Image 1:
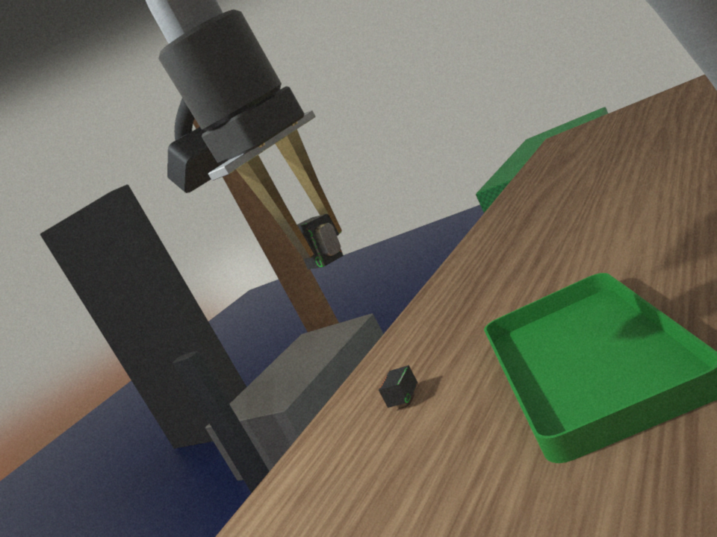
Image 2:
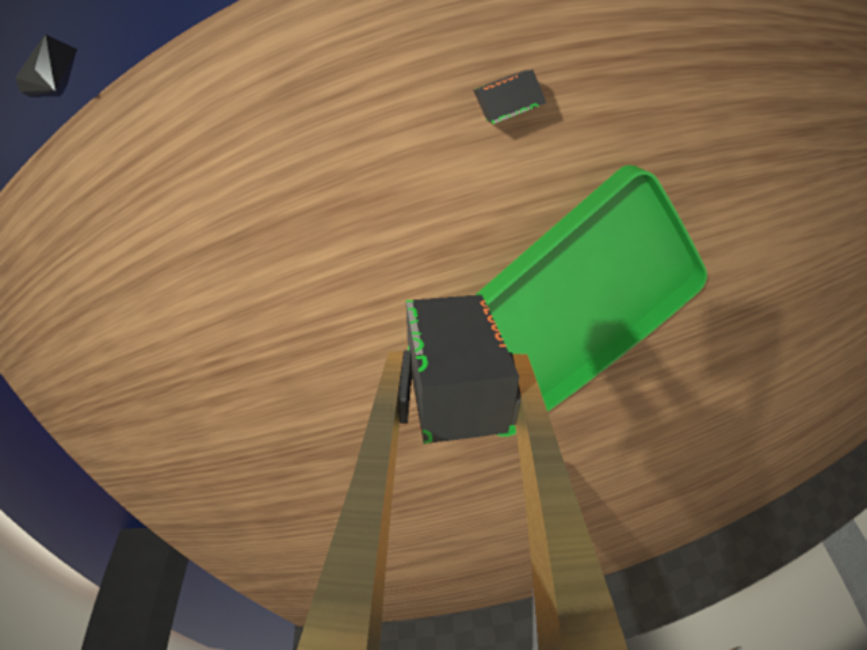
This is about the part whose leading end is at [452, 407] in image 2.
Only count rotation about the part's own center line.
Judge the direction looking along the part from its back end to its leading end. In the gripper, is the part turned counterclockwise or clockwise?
counterclockwise
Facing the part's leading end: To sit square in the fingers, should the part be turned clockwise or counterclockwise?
counterclockwise
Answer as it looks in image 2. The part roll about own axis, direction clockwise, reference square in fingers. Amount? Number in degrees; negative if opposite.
-10
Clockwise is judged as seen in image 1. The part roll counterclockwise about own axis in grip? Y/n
no
